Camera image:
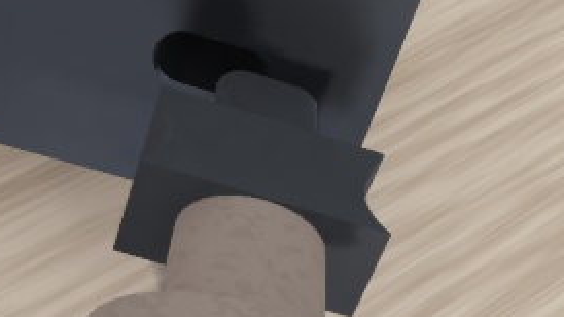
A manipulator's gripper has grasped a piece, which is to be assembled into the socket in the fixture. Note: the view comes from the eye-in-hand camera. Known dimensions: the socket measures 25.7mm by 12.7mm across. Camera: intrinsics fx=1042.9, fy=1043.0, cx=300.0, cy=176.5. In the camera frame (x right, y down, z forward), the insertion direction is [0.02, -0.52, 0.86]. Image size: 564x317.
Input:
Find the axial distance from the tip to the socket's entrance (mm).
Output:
1 mm
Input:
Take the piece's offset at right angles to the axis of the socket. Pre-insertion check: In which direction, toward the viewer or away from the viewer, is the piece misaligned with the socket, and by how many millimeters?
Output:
Away from the viewer, 5 mm
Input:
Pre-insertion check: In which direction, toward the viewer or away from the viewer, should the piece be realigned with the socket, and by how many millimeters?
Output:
Toward the viewer, 5 mm
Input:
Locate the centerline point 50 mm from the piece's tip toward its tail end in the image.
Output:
(252, 223)
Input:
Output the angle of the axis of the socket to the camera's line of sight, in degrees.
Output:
26°
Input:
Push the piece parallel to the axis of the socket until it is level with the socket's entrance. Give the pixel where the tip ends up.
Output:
(267, 98)
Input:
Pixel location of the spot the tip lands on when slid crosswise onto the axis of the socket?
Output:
(211, 69)
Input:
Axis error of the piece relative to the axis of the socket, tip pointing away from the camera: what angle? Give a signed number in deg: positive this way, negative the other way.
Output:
-1
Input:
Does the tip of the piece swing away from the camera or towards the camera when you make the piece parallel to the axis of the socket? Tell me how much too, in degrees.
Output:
away, 1°
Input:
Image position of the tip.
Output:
(266, 99)
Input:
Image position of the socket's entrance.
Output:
(212, 67)
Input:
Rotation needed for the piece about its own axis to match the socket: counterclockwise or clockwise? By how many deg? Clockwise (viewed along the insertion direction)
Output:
counterclockwise, 1°
